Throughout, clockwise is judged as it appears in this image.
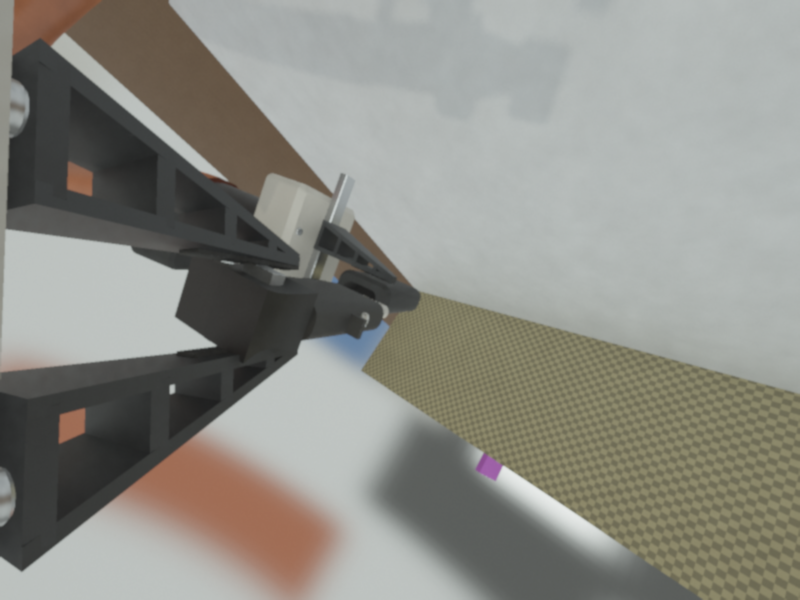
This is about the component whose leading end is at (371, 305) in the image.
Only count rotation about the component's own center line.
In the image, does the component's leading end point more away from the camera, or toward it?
away

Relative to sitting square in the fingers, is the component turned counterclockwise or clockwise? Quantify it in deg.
clockwise, 22 degrees

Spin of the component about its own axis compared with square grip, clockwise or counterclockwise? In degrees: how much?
clockwise, 22 degrees
